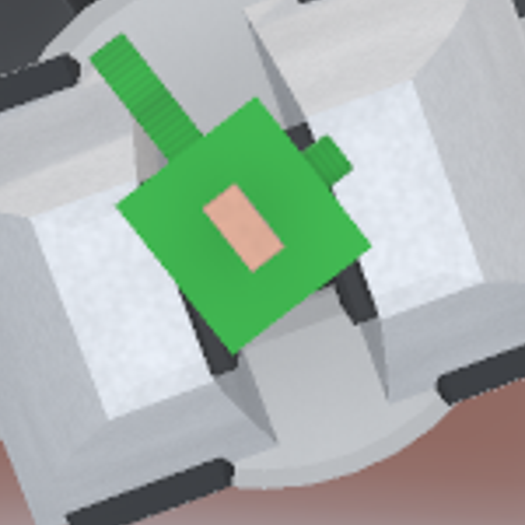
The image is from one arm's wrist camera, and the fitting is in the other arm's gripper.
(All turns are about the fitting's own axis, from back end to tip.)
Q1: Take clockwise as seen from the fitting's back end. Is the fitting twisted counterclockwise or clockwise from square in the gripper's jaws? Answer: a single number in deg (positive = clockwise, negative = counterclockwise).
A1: 18
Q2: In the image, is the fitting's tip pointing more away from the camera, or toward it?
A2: Toward
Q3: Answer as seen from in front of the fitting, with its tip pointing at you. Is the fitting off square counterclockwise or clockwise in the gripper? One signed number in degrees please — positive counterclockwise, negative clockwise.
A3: 18
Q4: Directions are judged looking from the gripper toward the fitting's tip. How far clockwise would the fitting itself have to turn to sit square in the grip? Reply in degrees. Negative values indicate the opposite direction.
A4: -18
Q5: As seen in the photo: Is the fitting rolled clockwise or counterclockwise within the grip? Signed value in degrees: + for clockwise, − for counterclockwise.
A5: -18
